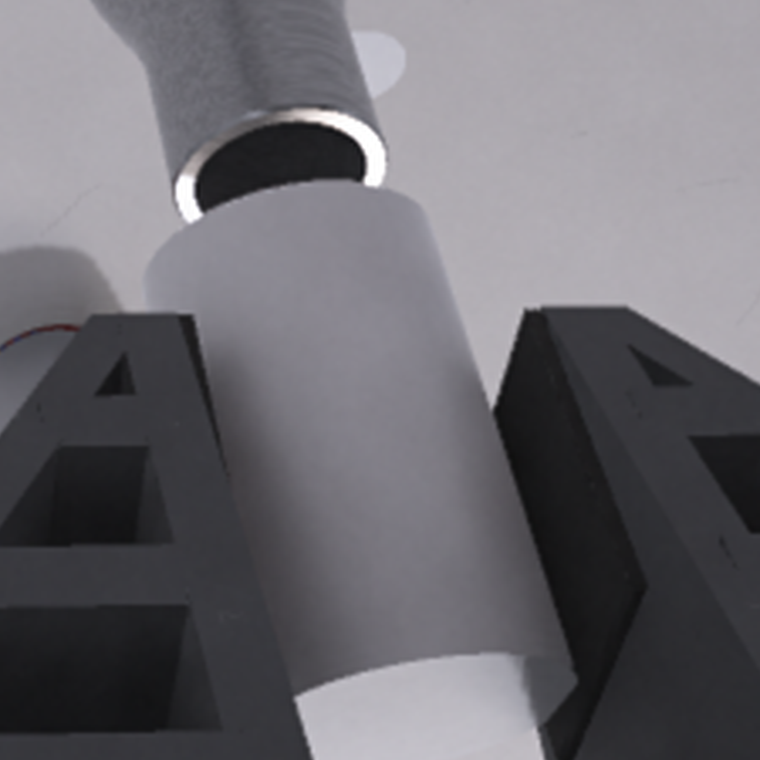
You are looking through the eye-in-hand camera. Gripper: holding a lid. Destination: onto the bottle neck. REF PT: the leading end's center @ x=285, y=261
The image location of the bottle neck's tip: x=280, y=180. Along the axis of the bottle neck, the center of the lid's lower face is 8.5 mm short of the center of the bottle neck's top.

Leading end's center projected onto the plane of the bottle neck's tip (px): x=258, y=158
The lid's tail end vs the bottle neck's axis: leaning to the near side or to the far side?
Far side
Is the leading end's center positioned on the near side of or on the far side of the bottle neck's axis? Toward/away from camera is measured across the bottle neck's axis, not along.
Near side
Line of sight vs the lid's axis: 60 degrees
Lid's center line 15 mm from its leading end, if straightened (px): x=337, y=464
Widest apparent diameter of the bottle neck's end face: 219 px
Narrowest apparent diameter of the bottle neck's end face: 134 px
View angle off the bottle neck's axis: 51 degrees
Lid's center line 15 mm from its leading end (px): x=343, y=478
